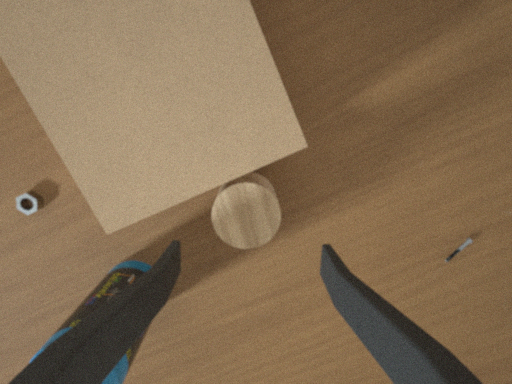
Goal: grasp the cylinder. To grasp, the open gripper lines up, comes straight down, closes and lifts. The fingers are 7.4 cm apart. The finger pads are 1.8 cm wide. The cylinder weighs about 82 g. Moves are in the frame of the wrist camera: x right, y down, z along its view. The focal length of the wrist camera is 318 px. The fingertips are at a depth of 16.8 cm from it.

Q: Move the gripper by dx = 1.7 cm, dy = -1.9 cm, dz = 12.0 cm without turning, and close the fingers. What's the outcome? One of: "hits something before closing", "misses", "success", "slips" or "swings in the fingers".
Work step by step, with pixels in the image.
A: Open fingertips: (231, 208) and (312, 210)
Their height above the table: 3.1 cm
Way in: a finger hits the cylinder at (224, 224).
Answer: hits something before closing

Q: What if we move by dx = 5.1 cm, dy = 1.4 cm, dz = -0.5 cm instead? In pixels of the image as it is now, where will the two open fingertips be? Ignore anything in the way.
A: (279, 285) and (422, 288)

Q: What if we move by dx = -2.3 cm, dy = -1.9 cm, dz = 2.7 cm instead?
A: (153, 216) and (274, 219)

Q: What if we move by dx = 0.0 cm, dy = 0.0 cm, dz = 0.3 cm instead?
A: (182, 255) and (319, 258)

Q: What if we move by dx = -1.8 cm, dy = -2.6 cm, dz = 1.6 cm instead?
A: (156, 205) and (284, 209)

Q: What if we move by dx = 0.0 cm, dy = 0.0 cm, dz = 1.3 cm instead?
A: (186, 251) and (316, 254)

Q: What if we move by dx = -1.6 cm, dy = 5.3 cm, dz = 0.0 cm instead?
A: (150, 356) and (290, 359)

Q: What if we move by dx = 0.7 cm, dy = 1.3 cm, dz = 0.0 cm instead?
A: (194, 280) and (334, 283)

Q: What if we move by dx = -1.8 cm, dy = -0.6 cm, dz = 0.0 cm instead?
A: (146, 244) and (286, 247)
